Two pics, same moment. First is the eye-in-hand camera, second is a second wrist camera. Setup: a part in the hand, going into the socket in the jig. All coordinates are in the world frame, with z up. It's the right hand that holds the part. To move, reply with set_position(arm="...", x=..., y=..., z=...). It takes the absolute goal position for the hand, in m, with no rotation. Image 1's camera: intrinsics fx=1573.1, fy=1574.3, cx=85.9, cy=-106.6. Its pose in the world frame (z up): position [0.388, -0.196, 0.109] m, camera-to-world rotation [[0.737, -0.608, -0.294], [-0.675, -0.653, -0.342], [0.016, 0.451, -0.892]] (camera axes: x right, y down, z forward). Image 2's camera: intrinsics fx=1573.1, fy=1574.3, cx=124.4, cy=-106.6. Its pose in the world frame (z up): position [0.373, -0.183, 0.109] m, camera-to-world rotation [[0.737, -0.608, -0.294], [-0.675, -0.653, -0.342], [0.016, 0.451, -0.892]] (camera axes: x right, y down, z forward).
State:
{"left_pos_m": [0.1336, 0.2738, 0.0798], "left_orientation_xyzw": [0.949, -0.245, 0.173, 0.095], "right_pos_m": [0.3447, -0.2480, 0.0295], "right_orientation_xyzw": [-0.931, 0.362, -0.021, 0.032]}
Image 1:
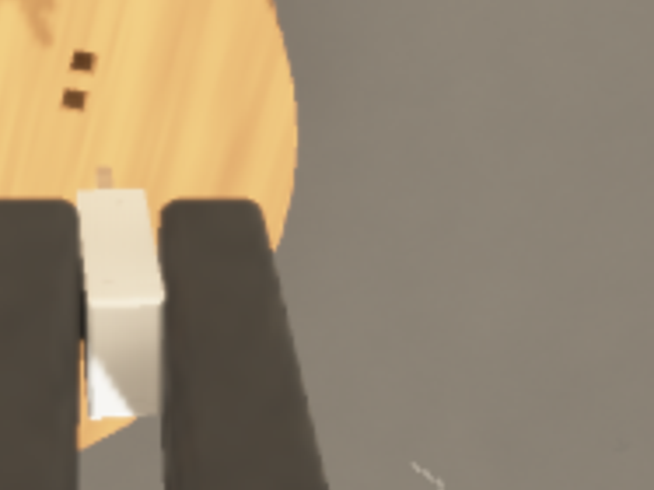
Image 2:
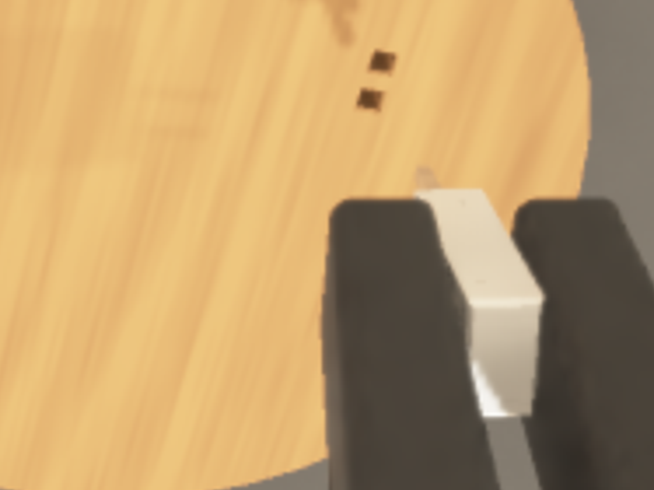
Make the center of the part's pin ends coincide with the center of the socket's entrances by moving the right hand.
set_position(arm="right", x=0.3451, y=-0.2451, z=0.0186)
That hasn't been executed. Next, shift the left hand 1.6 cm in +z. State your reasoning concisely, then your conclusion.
Now at [0.1336, 0.2738, 0.0798]
Move by [0.0000, 0.0000, 0.0160]
x: 0.1336 + 0.0000 = 0.1336
y: 0.2738 + 0.0000 = 0.2738
z: 0.0798 + 0.0160 = 0.0958
Answer: set_position(arm="left", x=0.1336, y=0.2738, z=0.0958)
